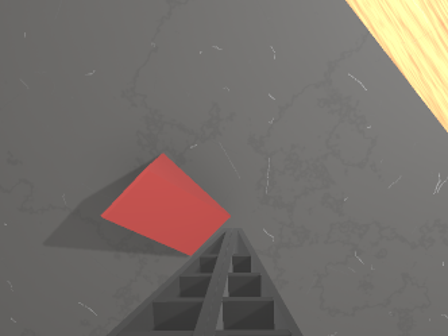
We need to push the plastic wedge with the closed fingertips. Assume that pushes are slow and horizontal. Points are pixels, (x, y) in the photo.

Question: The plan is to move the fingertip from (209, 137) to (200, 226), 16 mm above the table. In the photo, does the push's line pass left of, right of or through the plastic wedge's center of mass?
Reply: Right of it

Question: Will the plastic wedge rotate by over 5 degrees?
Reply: Yes.
